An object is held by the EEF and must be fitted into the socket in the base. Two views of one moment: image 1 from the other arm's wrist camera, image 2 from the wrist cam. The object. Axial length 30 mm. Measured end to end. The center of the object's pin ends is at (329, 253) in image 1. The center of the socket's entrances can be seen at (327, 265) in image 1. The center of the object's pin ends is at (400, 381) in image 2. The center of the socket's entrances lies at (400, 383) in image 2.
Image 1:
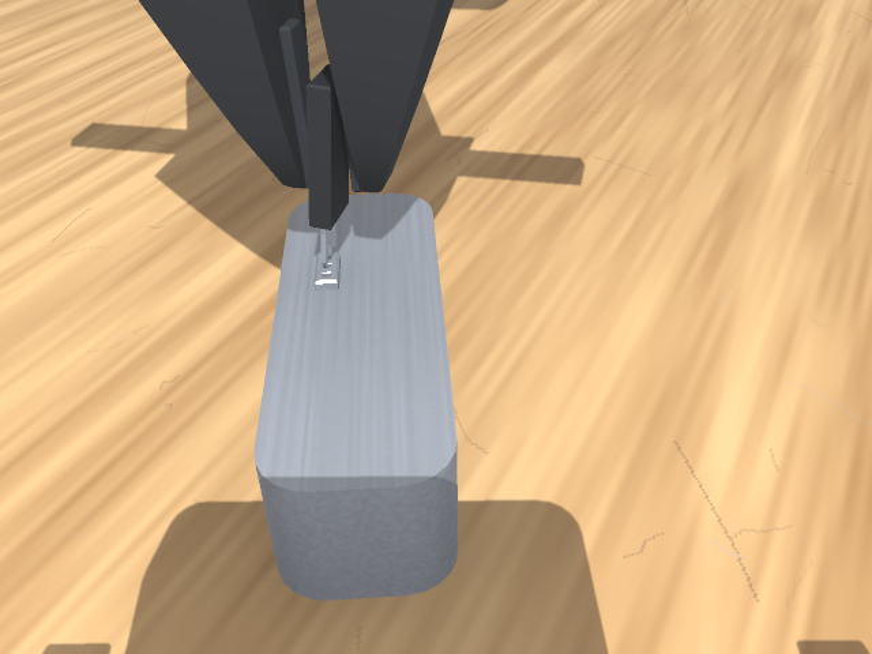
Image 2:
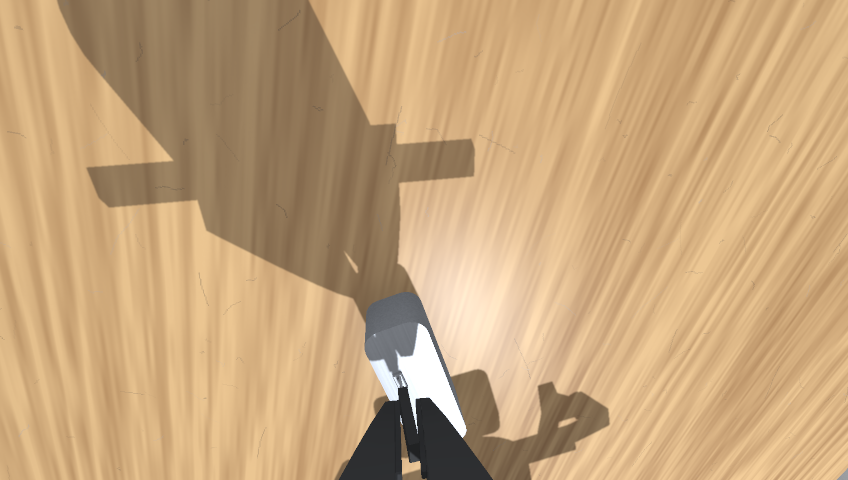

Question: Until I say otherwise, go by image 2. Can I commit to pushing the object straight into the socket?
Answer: No. Tilt the object's rear end 5° to the left, pivoting on its tip. Turn it 17° anticlockwise, as seen from its rear end. Shift the object 1.9 mm further from the camera. Then push it straight in.
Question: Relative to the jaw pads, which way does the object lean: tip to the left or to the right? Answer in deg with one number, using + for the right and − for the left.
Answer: -7
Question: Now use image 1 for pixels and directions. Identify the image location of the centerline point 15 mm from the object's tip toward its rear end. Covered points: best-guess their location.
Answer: (329, 169)
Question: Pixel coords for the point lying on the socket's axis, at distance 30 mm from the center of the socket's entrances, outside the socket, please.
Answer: (306, 86)
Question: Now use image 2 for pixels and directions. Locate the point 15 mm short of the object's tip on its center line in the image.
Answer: (406, 413)
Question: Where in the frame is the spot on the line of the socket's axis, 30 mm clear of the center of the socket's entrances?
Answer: (406, 457)
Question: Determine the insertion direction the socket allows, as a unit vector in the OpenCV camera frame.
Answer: [-0.12, -0.36, 0.92]
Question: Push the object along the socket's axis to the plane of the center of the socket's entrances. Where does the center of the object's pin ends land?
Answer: (399, 379)
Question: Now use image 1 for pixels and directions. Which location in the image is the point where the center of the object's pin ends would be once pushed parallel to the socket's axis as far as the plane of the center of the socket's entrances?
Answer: (330, 259)
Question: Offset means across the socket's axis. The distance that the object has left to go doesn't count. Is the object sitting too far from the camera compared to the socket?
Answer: Yes
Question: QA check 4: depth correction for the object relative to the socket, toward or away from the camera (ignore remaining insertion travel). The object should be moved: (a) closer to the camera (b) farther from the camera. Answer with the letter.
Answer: a
